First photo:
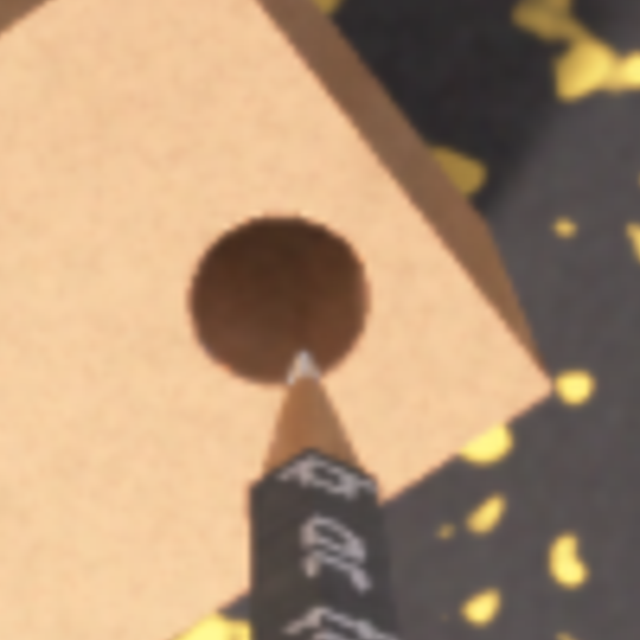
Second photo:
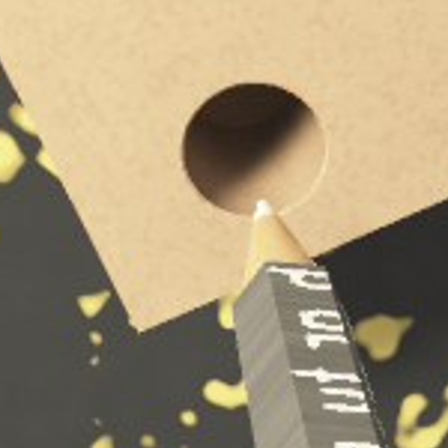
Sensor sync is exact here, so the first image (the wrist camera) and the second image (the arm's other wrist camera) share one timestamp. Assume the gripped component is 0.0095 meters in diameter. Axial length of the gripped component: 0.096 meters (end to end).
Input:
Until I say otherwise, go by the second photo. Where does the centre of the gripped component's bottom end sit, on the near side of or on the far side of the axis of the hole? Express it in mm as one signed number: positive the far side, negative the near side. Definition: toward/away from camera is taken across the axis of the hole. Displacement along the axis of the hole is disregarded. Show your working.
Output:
The second photo: leading end at (262, 204), hole at (254, 151)
The first photo: leading end at (303, 358), hole at (280, 300)
Let g be the gap along the axis, d the offset away from the second photo's camera, and s the offset to the right in the second photo
s ≈ -0.3 mm
In the second photo it looks 4.9 mm out along the axis: 0.39 g + 0.92 d = 4.9
In the first photo it looks 4.3 mm out along the axis: 0.41 g - 0.22 d - 0.89 s = 4.3
Solving: g = 10.3 mm, d = 0.9 mm
Final answer: 0.9
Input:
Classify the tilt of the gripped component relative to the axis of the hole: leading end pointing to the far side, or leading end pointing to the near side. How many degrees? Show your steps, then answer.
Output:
If it were straight, the gripped component would be seen about 25° from end-on
It's seen about 22° from end-on
Its back end leans 25 - 22 = 3° to the near side, so its leading end points to the far side
Final answer: 3 deg to the far side
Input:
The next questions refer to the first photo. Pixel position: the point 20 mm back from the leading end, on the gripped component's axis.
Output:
(313, 495)
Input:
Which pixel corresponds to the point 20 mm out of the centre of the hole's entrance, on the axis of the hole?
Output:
(300, 419)
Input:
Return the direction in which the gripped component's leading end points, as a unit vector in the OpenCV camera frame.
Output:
[0.09, -0.25, 0.96]
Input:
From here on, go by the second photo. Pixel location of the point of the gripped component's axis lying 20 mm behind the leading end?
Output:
(285, 297)
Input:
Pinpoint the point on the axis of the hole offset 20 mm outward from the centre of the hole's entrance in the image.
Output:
(274, 241)
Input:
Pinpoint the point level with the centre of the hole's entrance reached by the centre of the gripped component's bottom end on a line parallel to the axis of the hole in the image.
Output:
(253, 160)
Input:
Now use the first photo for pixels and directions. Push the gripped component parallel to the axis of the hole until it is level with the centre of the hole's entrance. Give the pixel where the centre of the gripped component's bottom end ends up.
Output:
(292, 300)
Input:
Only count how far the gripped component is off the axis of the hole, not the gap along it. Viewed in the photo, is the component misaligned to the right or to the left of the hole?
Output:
Right
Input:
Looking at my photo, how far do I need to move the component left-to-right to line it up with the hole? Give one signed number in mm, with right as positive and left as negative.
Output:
-0.9 mm
